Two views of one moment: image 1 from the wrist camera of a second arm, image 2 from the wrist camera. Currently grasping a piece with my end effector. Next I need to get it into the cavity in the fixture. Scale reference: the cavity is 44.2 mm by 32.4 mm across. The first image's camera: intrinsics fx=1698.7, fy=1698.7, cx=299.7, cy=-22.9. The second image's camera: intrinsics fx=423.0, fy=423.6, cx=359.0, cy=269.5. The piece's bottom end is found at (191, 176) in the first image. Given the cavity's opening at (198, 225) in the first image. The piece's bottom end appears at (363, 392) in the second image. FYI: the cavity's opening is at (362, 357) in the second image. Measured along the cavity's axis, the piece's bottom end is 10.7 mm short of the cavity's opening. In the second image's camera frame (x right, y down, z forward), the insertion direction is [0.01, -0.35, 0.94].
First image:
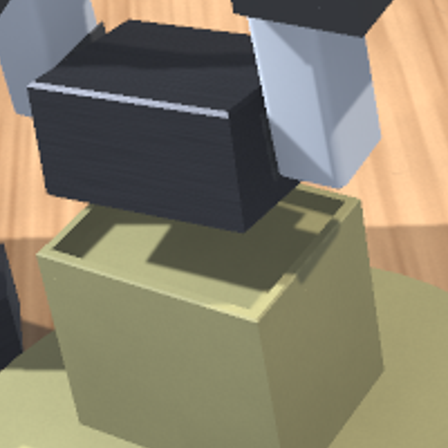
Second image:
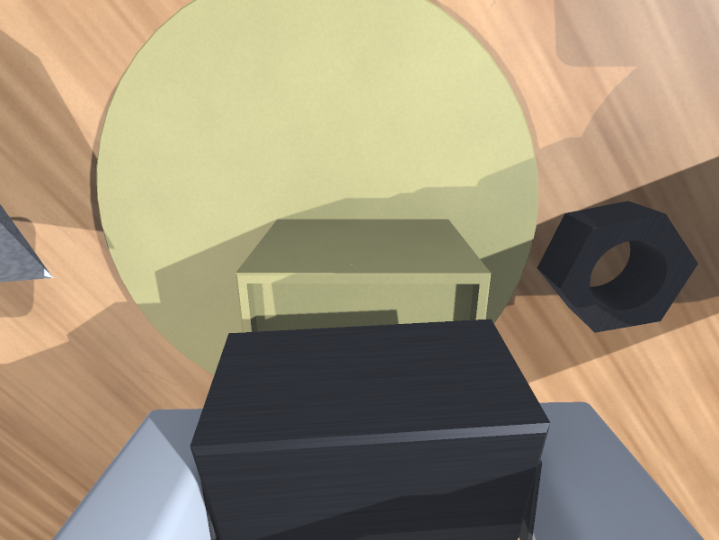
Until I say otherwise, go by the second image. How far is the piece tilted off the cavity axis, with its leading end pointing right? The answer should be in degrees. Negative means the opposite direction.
-3.8

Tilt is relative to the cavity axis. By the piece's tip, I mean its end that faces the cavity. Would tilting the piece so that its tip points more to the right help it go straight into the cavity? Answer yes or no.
yes

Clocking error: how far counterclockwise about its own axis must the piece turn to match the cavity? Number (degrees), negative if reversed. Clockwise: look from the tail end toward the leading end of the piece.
-1.4

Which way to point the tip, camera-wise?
Away from the camera.

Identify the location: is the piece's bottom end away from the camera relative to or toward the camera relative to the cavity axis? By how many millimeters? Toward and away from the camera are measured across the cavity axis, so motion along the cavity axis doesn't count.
Away, 0.6 mm
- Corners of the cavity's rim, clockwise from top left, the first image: (50, 249), (151, 151), (345, 201), (253, 310)
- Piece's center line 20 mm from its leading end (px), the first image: (176, 76)
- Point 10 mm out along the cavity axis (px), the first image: (190, 181)
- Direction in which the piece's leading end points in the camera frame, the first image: [0.11, 0.93, 0.35]
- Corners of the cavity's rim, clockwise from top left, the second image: (246, 283), (479, 283), (464, 422), (260, 421)
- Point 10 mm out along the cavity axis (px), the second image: (362, 387)
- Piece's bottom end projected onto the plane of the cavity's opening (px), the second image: (362, 359)
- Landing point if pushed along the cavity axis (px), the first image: (200, 223)
